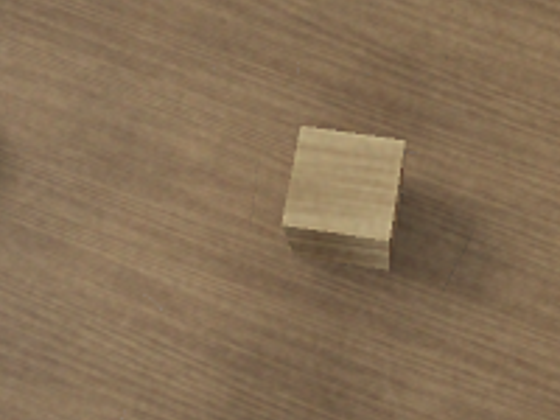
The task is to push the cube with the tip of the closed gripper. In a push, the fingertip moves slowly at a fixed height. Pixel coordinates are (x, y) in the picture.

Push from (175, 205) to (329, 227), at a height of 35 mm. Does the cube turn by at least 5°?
Yes
